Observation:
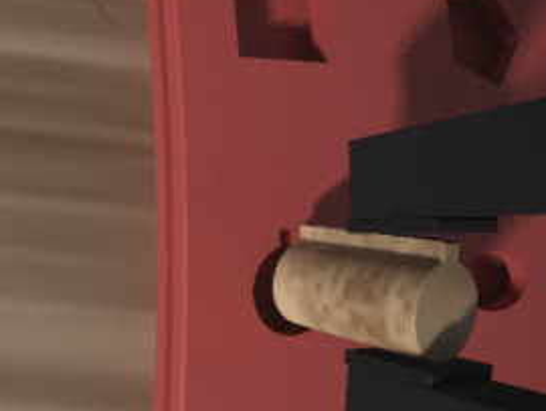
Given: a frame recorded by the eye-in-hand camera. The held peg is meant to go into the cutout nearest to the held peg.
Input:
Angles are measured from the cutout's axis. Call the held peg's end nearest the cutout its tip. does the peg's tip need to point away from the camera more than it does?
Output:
yes
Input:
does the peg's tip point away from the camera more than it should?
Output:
no
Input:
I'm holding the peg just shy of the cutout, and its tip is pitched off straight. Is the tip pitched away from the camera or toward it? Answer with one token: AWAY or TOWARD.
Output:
TOWARD
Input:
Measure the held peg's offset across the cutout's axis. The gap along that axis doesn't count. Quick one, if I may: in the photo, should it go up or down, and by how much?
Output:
Down, 1.4 mm
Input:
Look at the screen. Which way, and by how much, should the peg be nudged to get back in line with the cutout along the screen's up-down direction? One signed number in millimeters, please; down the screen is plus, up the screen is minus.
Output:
+1.4 mm
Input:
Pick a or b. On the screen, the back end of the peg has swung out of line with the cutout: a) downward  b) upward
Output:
a
